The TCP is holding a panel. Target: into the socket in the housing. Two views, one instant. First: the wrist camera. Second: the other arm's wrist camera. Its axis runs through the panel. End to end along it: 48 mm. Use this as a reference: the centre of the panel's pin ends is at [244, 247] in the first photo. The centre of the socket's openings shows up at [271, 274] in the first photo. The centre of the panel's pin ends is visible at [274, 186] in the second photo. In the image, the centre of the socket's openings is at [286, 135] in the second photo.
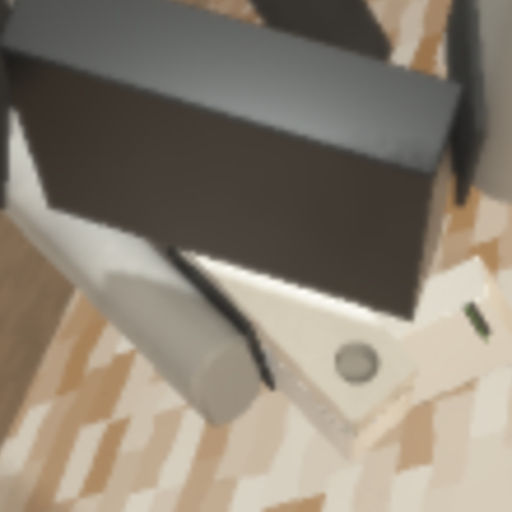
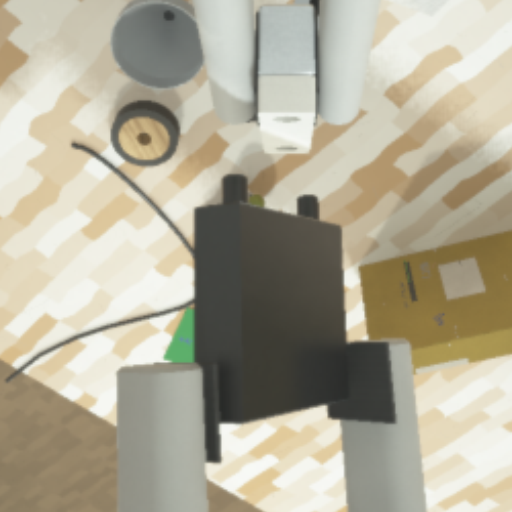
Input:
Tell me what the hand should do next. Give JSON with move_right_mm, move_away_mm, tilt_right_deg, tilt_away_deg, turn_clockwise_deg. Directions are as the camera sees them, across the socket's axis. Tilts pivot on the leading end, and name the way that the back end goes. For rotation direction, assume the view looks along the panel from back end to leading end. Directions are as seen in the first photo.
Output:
{"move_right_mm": 3.3, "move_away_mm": 0.5, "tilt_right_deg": 0, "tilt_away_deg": -3, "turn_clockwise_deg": 29}
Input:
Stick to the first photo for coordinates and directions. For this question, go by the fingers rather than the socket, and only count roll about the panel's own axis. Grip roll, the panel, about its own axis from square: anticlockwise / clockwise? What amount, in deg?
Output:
Clockwise, 20°
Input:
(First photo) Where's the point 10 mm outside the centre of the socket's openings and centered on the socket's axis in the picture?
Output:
[270, 248]
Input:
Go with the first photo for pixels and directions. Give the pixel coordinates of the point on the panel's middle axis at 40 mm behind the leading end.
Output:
[230, 99]
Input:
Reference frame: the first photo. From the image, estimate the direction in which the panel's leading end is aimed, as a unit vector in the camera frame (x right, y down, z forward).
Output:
[0.04, 0.39, 0.92]
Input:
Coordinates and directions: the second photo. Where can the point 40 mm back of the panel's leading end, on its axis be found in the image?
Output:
[279, 371]
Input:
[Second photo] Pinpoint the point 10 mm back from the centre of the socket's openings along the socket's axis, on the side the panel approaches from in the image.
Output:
[286, 178]
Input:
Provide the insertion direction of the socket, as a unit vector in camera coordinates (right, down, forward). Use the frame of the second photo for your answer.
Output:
[0.00, -0.97, 0.22]
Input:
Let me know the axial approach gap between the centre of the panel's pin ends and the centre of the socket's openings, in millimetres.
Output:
12.2 mm
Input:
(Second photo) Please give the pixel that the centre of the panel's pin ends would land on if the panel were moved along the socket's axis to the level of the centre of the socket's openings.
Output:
[274, 134]
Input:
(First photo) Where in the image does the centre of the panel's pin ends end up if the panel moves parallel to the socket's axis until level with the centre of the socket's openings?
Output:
[247, 279]
